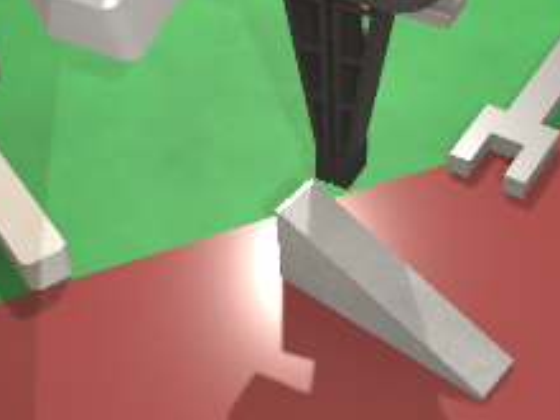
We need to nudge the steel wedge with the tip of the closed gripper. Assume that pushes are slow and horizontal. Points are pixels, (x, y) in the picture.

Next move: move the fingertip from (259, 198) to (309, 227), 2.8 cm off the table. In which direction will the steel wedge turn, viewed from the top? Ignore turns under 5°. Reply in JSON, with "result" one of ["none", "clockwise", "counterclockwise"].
{"result": "none"}
